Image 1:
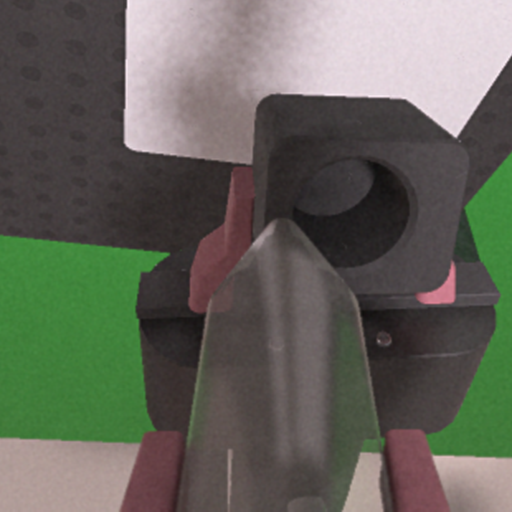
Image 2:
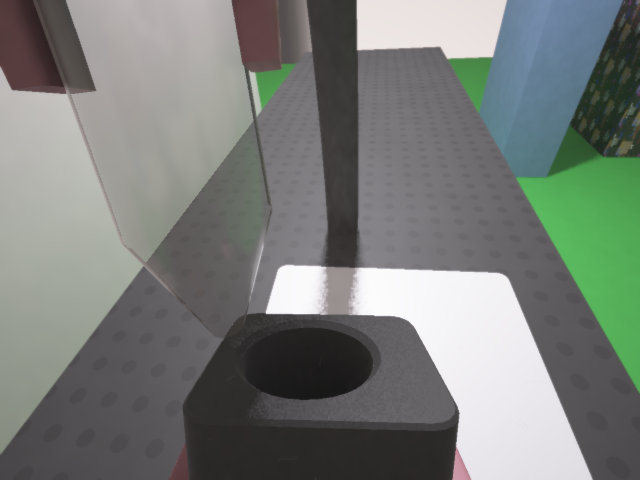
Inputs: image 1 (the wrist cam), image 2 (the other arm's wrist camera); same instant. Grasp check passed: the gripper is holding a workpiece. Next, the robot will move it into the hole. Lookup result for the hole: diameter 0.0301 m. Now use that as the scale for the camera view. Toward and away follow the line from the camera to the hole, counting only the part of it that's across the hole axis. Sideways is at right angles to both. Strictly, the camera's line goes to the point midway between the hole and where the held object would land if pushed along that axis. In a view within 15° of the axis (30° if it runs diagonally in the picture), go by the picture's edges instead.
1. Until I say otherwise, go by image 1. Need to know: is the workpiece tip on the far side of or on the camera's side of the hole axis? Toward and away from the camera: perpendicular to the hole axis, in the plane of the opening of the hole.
camera's side

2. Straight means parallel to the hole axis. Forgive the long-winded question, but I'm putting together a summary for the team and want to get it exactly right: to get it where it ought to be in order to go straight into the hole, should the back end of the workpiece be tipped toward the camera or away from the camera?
Toward

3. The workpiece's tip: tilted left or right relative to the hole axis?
right

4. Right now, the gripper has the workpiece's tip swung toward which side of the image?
Right
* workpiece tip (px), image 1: (282, 230)
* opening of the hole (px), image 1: (353, 218)
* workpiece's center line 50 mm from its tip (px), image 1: (284, 445)
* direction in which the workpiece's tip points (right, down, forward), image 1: [0.00, -0.46, 0.89]
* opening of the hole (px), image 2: (308, 351)
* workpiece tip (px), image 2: (228, 327)
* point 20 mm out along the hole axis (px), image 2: (308, 268)
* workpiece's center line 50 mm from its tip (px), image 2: (167, 89)
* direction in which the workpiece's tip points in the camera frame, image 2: [0.11, 0.92, 0.37]
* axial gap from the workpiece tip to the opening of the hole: 5.6 mm
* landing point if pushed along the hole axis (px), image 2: (229, 350)
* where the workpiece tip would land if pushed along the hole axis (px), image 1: (279, 219)
